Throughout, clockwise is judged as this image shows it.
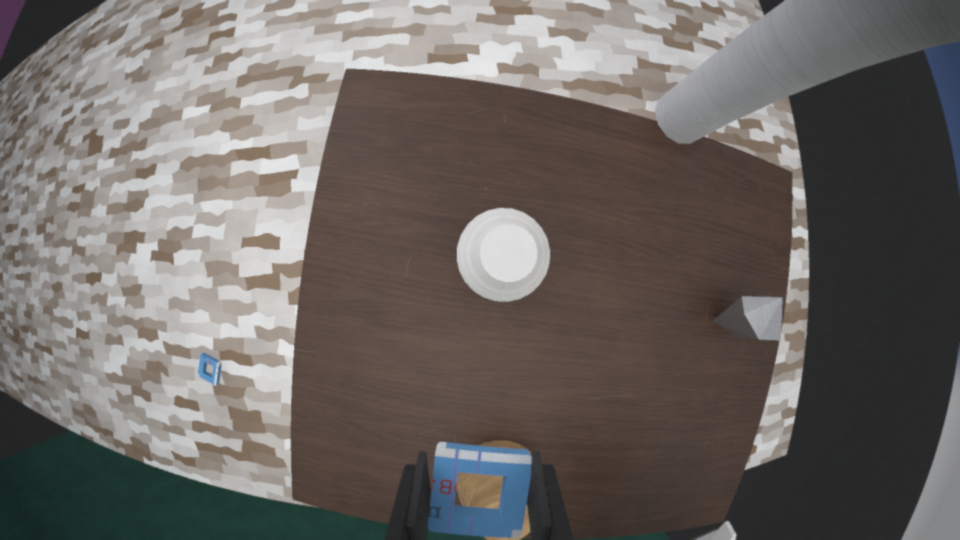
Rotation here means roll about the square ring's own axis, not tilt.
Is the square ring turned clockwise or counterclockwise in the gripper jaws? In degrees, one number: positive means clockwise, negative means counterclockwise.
+6
